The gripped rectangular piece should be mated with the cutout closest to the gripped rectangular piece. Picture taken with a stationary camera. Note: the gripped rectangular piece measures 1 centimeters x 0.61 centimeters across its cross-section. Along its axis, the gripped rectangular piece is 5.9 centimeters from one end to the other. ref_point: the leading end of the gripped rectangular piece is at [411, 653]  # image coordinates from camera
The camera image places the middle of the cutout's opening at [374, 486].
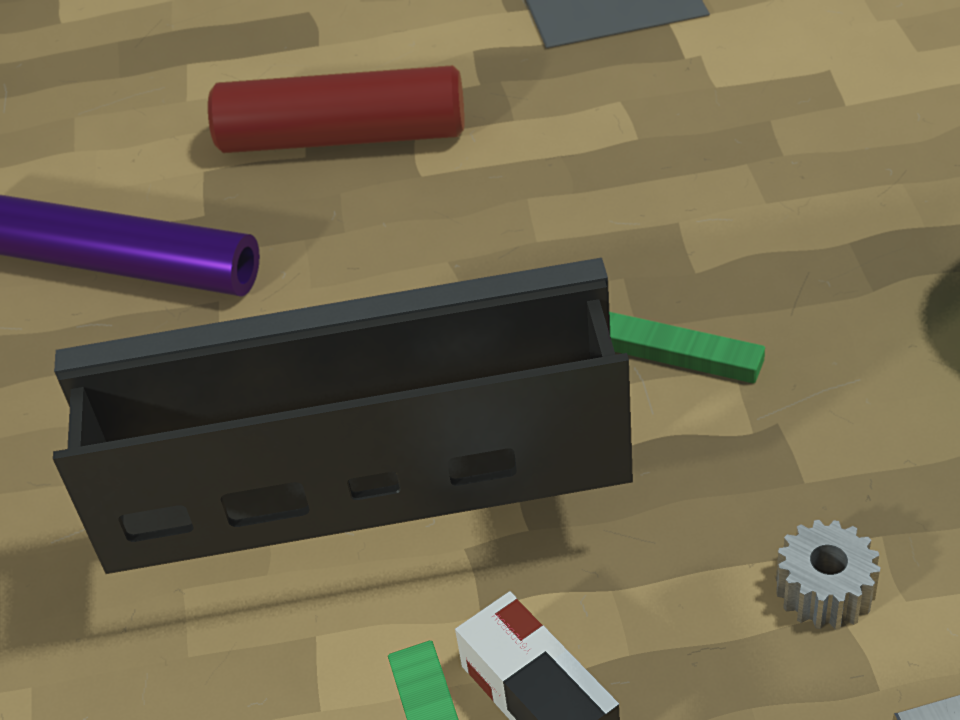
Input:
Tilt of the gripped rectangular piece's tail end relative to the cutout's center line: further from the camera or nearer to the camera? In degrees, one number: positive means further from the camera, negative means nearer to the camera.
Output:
1
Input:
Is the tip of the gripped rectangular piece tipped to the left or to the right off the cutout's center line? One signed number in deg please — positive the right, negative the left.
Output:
-9
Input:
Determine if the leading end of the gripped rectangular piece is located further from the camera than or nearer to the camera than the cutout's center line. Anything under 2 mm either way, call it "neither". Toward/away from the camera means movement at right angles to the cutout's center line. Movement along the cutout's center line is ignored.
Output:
nearer
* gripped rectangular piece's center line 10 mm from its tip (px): [424, 692]
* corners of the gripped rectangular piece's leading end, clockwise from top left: [389, 653], [430, 640], [433, 652], [393, 666]
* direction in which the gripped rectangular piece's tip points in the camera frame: [-0.29, -0.69, 0.66]
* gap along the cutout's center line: 49.6 mm
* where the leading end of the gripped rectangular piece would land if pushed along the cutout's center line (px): [387, 475]
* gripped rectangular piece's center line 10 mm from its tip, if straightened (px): [416, 693]
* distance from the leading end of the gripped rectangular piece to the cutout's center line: 4.7 mm
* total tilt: 9°
